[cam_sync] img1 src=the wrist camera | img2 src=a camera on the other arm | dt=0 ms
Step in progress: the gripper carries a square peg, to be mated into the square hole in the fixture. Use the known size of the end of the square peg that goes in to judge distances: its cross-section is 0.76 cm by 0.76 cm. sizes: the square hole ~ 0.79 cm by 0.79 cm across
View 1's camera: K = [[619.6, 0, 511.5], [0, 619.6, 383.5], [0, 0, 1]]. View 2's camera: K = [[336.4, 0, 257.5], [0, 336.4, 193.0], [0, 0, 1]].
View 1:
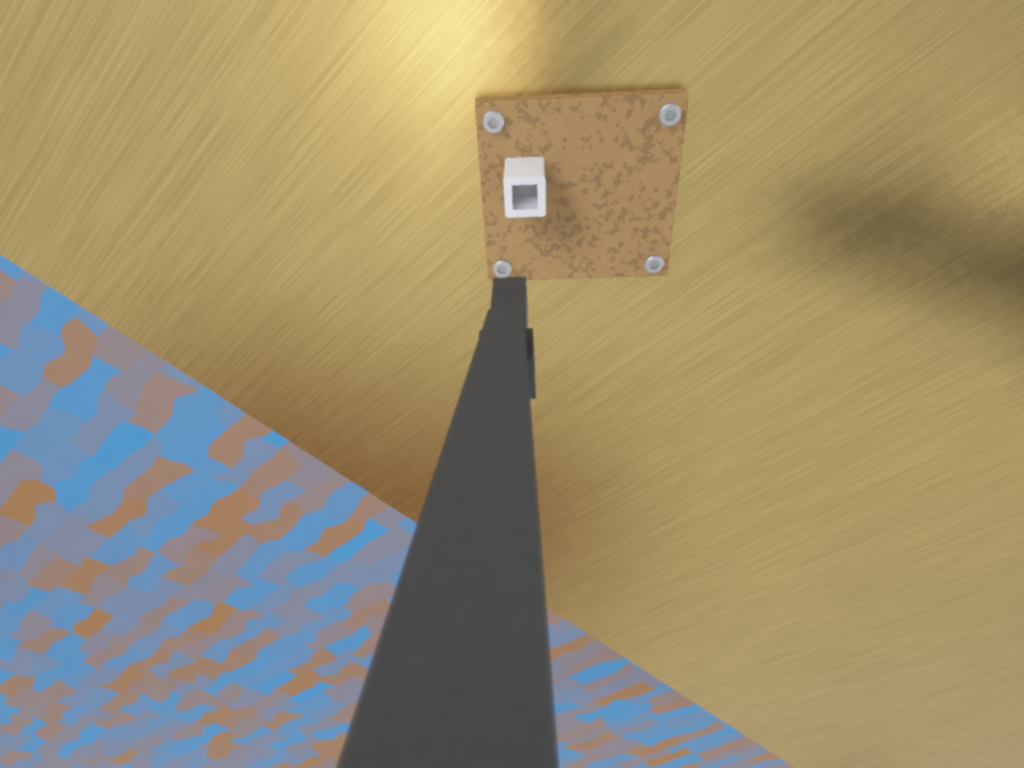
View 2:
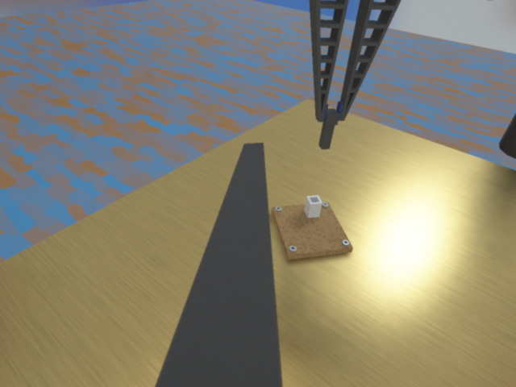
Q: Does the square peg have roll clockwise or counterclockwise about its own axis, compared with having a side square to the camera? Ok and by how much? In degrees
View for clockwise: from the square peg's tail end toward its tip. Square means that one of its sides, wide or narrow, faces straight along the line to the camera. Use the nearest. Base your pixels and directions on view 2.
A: Can't tell exactly from this view: probably between 12° counterclockwise and 61° counterclockwise. I'd look again from closer, or from another side.

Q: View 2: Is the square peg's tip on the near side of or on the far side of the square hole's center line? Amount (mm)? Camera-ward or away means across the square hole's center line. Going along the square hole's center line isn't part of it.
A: Far side, 2.8 mm

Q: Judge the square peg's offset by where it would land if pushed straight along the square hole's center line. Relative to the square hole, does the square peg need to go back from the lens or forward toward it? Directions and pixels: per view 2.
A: Forward toward the lens, 2.8 mm.
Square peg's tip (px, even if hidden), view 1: (510, 290)
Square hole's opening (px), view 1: (524, 197)
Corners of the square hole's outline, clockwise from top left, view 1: (511, 185), (537, 184), (538, 209), (512, 210)
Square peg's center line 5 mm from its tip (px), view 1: (510, 301)
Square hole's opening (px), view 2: (314, 199)
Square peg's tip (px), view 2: (323, 147)
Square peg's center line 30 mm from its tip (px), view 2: (330, 115)
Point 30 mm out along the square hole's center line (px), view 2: (319, 174)
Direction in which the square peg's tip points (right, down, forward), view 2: [-0.06, 0.78, 0.62]
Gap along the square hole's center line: 56.9 mm
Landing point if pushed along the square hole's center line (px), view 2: (313, 197)
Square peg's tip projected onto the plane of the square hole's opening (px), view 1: (514, 197)
